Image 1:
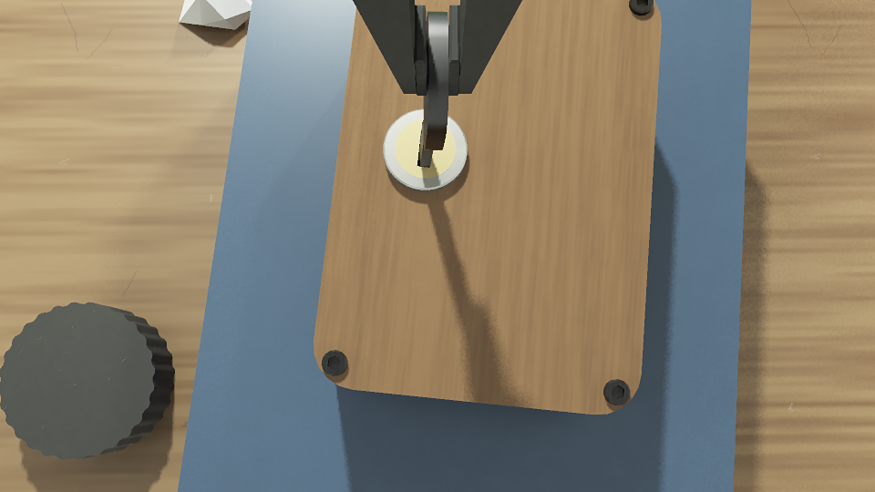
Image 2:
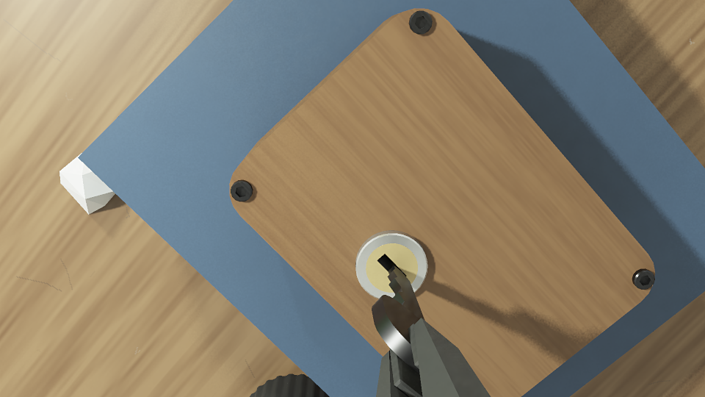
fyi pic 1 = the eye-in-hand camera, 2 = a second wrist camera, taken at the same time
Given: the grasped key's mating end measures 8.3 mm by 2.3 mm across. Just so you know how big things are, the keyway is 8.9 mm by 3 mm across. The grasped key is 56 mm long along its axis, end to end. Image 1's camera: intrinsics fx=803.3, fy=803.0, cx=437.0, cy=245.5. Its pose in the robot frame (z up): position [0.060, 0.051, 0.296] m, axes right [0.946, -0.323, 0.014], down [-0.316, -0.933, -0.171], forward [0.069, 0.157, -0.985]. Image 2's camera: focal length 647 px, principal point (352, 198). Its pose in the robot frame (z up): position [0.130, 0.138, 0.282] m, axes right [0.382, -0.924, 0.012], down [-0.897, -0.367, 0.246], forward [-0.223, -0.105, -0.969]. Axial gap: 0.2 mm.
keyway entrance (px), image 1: (425, 148)
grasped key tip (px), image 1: (424, 152)
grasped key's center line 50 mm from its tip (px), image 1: (436, 72)
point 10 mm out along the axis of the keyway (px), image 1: (425, 135)
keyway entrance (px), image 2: (391, 268)
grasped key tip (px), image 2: (394, 270)
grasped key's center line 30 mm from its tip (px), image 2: (408, 314)
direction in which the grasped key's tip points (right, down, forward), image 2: [-0.05, -0.22, 0.97]
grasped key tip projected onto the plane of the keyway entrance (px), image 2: (394, 270)
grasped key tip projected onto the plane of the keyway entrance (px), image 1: (424, 152)
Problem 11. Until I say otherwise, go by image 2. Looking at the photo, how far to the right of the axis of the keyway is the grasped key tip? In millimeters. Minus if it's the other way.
0.5
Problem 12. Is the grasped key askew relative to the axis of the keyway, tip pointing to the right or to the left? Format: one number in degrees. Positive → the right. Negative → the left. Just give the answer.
-2.3
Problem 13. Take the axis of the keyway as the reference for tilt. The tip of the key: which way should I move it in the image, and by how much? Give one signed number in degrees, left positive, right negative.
-2.3°
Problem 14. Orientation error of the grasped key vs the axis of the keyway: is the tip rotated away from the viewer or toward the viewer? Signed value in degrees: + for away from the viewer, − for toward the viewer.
1.0
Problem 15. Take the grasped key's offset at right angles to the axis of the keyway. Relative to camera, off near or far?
Far
